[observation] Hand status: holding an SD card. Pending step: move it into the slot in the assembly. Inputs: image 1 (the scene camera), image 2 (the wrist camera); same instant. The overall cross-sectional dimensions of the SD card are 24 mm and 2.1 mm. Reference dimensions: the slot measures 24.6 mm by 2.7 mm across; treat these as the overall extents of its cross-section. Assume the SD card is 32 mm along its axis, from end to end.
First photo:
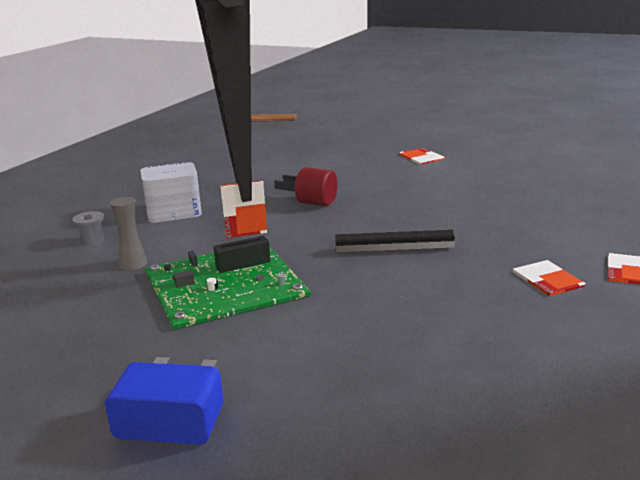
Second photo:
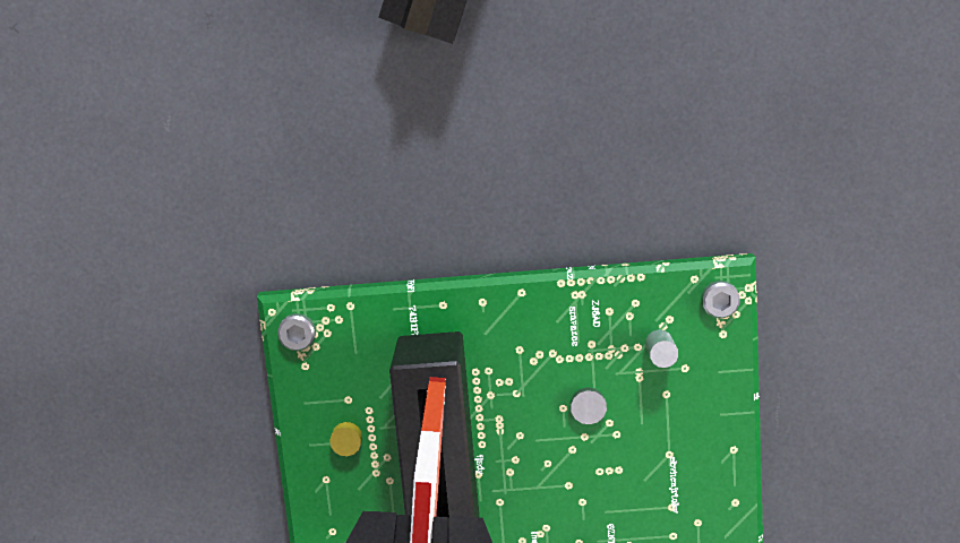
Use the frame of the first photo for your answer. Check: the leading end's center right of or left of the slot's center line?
Right
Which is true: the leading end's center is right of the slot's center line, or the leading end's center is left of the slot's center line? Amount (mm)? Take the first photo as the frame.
Right, 3.5 mm
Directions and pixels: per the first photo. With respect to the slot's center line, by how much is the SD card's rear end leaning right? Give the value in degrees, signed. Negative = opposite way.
0
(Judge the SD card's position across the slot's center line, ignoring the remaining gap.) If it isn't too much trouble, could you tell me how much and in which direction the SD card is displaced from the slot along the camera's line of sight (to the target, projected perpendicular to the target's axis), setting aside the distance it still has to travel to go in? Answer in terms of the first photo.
0.9 mm away from the camera
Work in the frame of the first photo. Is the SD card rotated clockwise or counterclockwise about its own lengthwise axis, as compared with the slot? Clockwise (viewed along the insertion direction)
Clockwise
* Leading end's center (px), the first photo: (246, 235)
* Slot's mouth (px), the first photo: (241, 243)
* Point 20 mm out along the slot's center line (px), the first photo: (238, 211)
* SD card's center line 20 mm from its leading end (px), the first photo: (243, 203)
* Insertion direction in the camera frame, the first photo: [0.04, 0.90, 0.43]
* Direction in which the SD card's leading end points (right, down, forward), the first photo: [0.04, 0.90, 0.43]
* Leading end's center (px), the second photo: (432, 462)
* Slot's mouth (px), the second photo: (435, 472)
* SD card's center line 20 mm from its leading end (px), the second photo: (423, 531)
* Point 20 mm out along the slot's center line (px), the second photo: (427, 541)
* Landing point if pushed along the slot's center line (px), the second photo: (433, 448)
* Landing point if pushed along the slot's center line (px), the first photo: (247, 242)
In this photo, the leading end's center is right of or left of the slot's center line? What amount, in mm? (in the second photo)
Left, 0.6 mm
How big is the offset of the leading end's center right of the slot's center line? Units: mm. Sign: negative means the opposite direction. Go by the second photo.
-0.6
